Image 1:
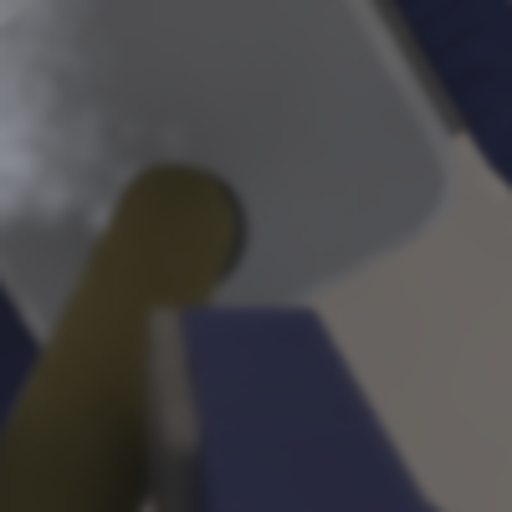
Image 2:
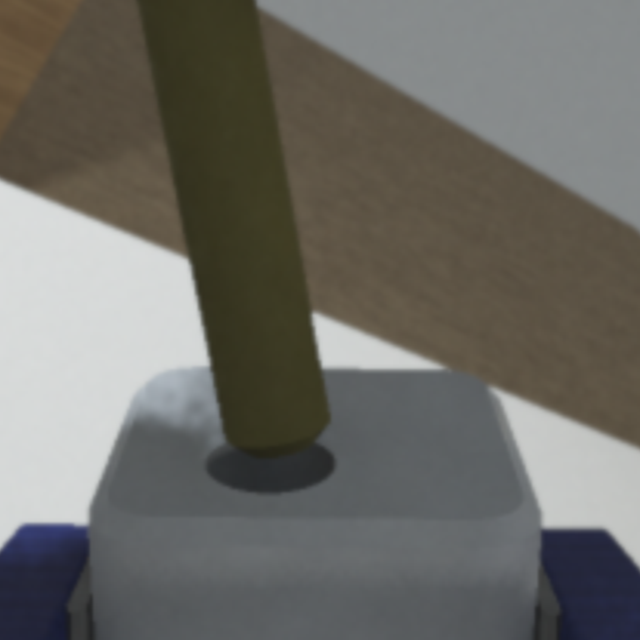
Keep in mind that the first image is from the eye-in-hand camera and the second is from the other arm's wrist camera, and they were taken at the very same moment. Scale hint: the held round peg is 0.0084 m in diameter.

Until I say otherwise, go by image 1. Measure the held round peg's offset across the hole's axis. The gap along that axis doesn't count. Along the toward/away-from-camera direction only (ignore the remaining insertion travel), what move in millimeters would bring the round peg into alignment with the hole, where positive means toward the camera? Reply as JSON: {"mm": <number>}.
{"mm": -1.7}
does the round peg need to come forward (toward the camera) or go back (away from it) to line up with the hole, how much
back, 1.7 mm
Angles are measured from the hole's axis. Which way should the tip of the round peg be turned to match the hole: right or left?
Left
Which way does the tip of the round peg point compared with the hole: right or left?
Right
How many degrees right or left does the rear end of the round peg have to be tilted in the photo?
11.9° right.
